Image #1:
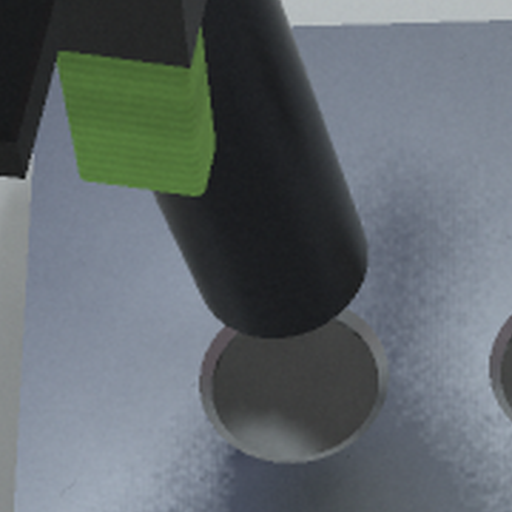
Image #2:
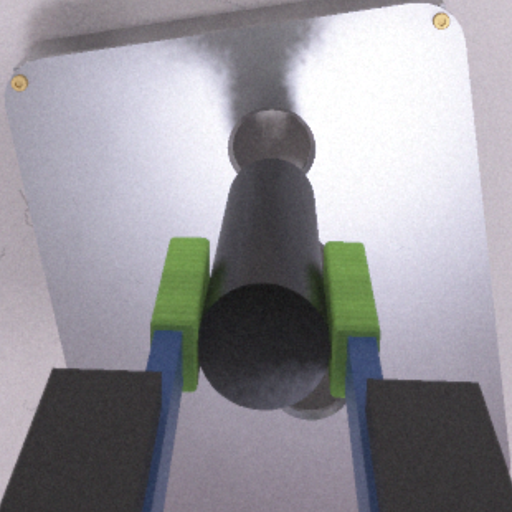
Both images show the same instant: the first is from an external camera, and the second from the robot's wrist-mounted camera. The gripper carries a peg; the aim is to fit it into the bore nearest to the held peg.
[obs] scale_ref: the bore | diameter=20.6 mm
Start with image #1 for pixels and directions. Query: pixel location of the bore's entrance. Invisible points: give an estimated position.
(294, 378)

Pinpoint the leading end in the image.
(282, 262)

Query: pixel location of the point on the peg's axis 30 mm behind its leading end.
(224, 121)

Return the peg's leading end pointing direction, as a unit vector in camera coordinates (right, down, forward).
[0.06, 0.49, 0.87]

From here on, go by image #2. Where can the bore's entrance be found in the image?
(271, 148)

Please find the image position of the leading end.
(271, 200)

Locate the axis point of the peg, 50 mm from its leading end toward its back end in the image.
(266, 296)

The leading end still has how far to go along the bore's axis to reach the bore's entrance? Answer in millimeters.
28.7 mm

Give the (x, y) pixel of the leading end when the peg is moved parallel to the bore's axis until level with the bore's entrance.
(271, 152)

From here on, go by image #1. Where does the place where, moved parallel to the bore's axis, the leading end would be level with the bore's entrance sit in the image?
(302, 378)

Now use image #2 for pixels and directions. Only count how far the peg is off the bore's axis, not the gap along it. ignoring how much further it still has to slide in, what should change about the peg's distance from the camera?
make it closer

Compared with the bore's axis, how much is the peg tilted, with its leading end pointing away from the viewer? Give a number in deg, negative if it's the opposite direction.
7

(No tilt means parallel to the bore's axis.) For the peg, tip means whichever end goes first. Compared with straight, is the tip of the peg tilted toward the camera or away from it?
The tip is tilted 7° away from the camera.

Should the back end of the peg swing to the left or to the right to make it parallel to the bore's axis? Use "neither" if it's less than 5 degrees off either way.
neither

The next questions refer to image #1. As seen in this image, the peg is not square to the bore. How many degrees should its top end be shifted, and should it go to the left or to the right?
7 degrees, to the right

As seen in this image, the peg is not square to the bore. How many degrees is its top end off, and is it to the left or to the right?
7 degrees, to the left
